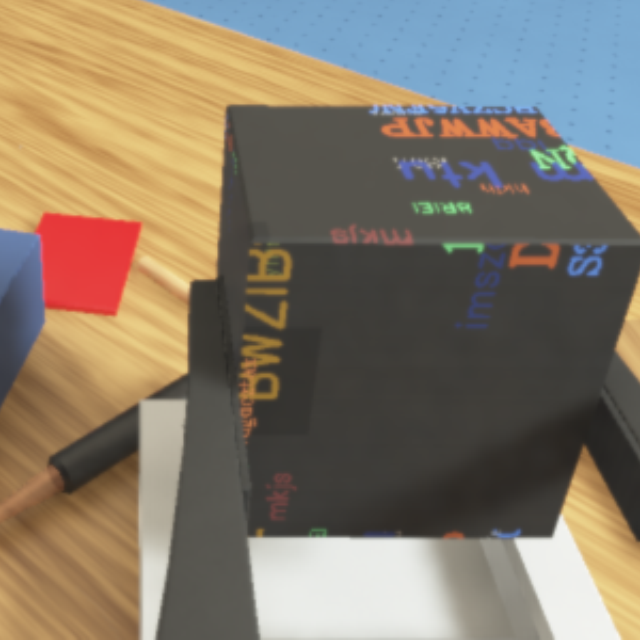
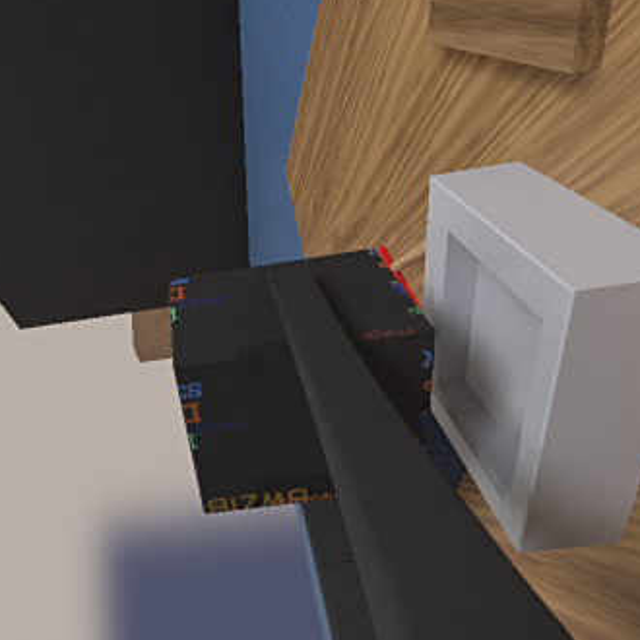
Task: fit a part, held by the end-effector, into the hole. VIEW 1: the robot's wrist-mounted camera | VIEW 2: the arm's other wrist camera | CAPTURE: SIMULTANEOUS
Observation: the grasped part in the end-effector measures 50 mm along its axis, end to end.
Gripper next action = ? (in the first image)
It's lined up and straight, so slide it straight in.

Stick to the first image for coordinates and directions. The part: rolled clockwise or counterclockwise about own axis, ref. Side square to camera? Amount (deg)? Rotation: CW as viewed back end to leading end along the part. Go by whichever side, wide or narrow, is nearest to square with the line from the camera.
19.2° counterclockwise
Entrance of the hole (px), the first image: (347, 521)
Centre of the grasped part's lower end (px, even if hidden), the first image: (363, 446)
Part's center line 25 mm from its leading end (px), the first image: (385, 319)
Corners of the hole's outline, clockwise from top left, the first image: (190, 431), (462, 433), (542, 633), (202, 631)
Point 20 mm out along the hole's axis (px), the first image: (362, 432)
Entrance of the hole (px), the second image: (472, 359)
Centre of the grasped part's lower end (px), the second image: (399, 364)
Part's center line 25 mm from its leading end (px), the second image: (291, 378)
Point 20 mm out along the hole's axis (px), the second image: (383, 371)
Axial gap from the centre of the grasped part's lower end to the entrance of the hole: 16.2 mm
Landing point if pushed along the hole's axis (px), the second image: (470, 354)
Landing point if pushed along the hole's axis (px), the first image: (351, 517)

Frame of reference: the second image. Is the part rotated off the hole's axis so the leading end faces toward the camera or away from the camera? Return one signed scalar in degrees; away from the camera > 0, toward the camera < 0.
0.1
